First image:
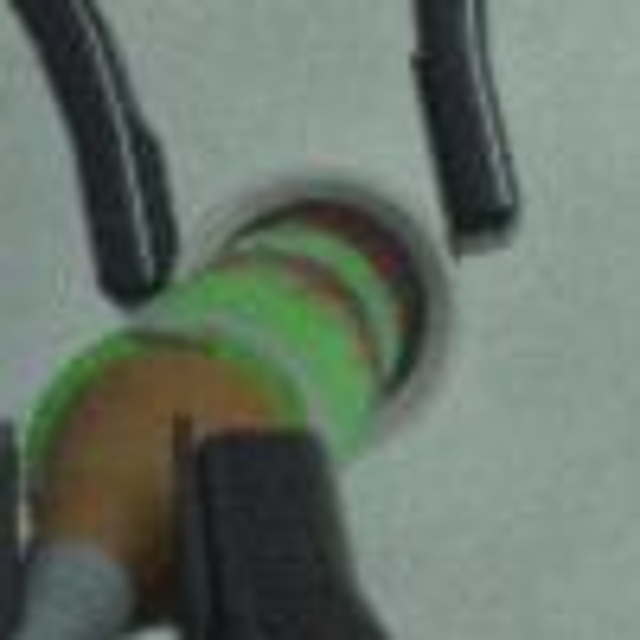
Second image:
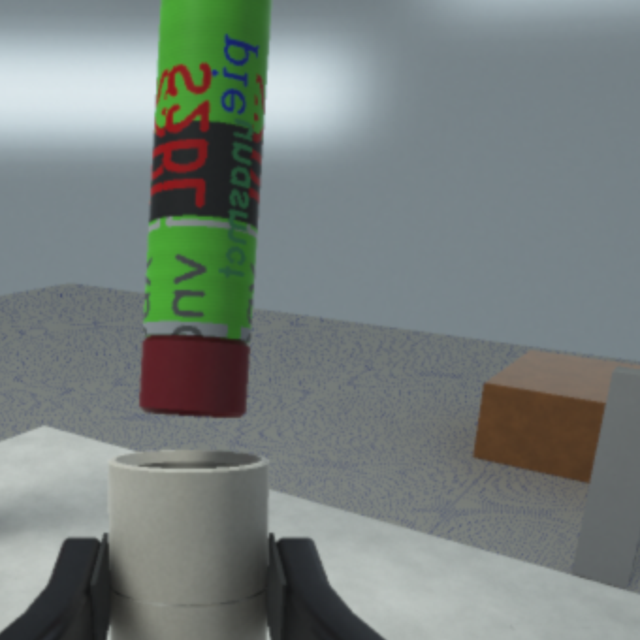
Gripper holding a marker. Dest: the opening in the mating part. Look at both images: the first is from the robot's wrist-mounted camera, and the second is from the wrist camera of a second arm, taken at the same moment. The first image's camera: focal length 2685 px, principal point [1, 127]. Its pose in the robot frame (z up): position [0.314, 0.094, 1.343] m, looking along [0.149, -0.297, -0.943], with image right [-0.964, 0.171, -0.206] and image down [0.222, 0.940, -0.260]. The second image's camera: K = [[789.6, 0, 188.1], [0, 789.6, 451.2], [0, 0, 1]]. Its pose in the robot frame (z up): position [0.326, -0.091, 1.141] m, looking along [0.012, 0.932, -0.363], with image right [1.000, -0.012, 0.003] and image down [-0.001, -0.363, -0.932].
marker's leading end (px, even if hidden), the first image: [303, 317]
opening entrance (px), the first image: [313, 313]
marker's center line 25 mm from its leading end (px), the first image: [276, 351]
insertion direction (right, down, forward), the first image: [0.16, 0.02, 0.99]
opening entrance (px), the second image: [188, 458]
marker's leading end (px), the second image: [192, 415]
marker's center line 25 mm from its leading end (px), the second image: [200, 271]
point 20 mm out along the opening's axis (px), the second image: [188, 345]
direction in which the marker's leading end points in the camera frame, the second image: [-0.06, 1.00, 0.07]
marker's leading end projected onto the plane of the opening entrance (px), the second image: [192, 458]
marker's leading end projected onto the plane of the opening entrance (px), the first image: [307, 313]
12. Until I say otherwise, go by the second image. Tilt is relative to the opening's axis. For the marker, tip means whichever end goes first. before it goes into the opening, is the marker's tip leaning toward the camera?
yes
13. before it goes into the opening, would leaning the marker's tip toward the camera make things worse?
yes
